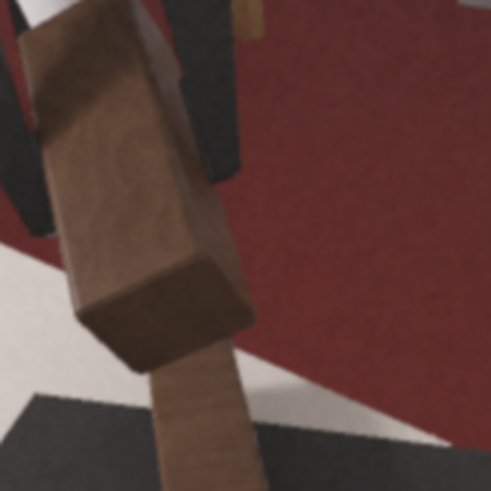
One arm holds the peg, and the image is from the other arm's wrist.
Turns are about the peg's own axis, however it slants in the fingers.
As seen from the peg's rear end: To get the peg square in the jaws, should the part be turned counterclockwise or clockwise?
Counterclockwise
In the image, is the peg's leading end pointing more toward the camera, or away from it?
Toward
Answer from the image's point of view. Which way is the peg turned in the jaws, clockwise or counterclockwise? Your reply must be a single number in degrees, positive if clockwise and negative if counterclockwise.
-14
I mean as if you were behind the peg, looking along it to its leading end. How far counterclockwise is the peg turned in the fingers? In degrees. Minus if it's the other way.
-14
